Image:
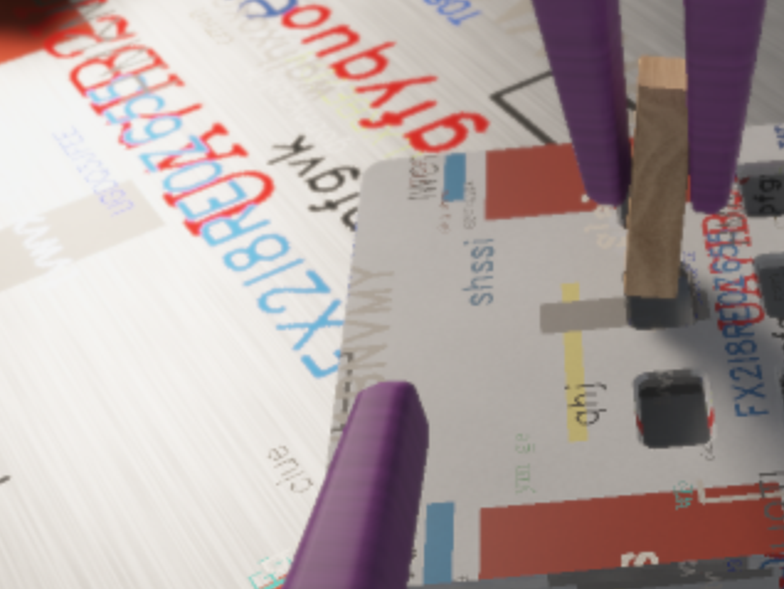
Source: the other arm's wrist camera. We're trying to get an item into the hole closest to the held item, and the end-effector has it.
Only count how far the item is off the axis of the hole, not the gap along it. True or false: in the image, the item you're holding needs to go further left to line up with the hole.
False

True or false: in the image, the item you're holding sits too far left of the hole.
True

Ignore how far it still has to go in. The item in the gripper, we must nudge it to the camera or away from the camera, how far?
To the camera, 2.0 mm.

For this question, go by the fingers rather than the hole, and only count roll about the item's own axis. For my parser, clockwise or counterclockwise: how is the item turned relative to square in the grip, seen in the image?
counterclockwise

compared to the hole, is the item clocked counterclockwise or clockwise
clockwise

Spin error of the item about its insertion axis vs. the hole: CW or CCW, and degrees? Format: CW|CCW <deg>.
CW 4

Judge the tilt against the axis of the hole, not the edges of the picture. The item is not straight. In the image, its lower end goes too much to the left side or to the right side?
left

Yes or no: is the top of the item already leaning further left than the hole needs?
no

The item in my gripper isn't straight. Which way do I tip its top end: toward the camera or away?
Toward the camera.

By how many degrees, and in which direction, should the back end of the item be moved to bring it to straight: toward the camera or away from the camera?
11°, toward the camera

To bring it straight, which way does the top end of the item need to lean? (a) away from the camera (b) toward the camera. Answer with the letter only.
b
